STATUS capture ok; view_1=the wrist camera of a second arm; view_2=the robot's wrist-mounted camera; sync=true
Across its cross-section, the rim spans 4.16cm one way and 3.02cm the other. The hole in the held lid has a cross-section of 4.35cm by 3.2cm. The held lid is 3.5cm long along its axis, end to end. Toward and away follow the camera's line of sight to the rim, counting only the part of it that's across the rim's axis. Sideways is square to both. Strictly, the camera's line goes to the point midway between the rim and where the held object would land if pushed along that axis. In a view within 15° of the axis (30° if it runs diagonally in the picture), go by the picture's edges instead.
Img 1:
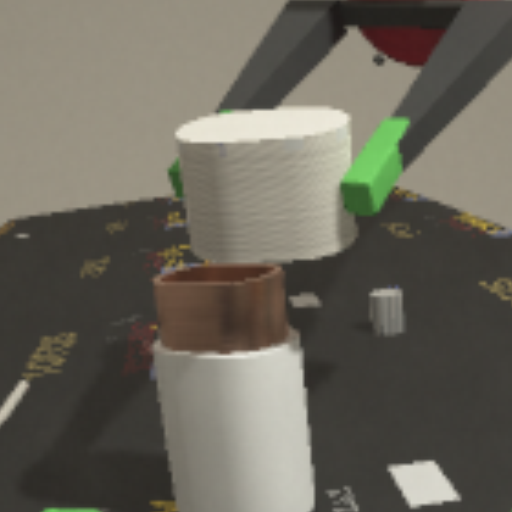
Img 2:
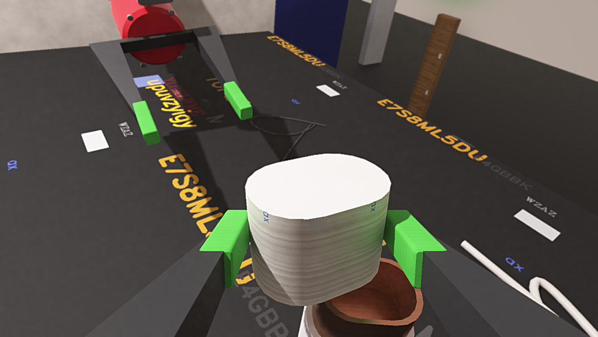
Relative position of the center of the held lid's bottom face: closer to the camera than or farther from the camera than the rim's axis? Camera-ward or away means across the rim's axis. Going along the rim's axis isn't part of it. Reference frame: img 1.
Closer
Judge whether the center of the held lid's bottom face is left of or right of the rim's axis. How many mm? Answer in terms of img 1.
18.3 mm right
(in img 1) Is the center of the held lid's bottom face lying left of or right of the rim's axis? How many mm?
18.3 mm right
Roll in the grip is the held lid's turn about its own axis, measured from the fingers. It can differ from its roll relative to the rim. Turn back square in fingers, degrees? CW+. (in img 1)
+25°
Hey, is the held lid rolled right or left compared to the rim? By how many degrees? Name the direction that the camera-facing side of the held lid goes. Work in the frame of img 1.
25° right
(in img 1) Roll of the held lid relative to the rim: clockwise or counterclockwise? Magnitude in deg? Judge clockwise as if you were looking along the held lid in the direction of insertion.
25° counterclockwise
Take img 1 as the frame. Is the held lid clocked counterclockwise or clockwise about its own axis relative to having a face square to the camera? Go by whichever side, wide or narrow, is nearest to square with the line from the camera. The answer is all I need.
Clockwise
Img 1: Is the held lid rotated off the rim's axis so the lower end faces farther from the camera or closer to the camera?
Farther
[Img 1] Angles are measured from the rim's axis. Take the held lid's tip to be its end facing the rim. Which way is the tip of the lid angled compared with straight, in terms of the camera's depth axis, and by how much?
Away from the camera, 12°
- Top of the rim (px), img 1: [216, 273]
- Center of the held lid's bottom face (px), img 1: [273, 238]
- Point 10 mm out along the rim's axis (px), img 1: [212, 242]
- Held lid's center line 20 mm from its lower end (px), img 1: [267, 173]
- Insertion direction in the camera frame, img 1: [0.10, 0.94, 0.33]
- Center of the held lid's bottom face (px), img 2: [316, 260]
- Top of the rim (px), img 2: [370, 287]
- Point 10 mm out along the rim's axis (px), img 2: [376, 272]
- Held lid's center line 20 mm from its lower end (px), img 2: [317, 217]
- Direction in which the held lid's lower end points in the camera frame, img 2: [0.00, 0.89, 0.45]
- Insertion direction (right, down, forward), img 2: [-0.11, 0.79, 0.60]
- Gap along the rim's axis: 11.3 mm
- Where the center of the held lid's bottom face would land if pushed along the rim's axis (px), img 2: [312, 277]
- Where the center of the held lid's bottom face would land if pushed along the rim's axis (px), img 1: [277, 276]
